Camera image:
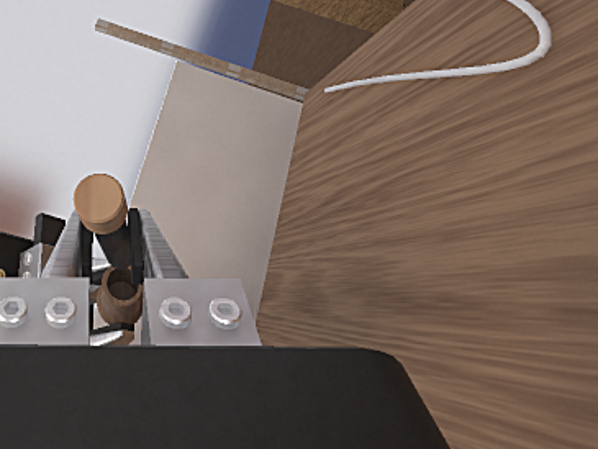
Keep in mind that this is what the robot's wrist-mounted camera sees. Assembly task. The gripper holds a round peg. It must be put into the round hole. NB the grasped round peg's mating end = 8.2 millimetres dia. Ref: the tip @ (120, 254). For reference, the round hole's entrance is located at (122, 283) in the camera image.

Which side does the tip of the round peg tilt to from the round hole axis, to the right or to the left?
Right

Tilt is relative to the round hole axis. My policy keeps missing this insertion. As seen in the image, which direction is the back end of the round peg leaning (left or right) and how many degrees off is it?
Left, 7 degrees

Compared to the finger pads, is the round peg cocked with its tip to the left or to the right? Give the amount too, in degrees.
Right, 8°

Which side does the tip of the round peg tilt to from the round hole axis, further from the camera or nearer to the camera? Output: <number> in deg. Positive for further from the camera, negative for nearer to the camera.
7

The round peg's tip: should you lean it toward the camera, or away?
toward

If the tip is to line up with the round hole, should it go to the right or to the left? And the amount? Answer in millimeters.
Right, 2 mm

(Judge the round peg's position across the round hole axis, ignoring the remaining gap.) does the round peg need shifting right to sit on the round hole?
yes
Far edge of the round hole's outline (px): (124, 267)
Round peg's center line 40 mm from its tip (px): (103, 209)
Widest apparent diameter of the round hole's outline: 33 px
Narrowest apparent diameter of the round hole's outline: 32 px
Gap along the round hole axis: 26 mm
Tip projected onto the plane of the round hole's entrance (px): (117, 283)
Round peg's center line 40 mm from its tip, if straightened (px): (127, 191)
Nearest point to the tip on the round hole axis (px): (126, 255)
